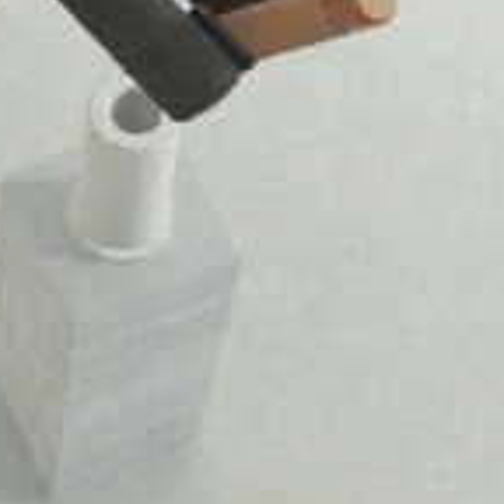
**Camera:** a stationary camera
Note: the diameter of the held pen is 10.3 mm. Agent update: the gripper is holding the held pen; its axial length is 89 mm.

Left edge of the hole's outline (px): [109, 106]
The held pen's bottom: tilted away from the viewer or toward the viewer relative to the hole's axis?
Away
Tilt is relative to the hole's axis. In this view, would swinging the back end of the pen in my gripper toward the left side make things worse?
No
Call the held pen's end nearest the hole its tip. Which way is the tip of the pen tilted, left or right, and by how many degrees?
Left, 28 degrees
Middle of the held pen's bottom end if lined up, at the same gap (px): [139, 83]
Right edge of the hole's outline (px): [161, 113]
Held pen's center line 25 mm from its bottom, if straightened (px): [133, 3]
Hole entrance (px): [135, 109]
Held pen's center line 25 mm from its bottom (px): [186, 54]
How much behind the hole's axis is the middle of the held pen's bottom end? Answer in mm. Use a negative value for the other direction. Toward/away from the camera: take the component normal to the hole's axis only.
2
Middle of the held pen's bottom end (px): [124, 73]
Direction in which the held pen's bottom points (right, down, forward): [-0.46, 0.16, 0.87]
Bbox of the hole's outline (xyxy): [108, 87, 162, 132]
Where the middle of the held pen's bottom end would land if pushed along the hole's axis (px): [121, 99]
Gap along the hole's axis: 10 mm
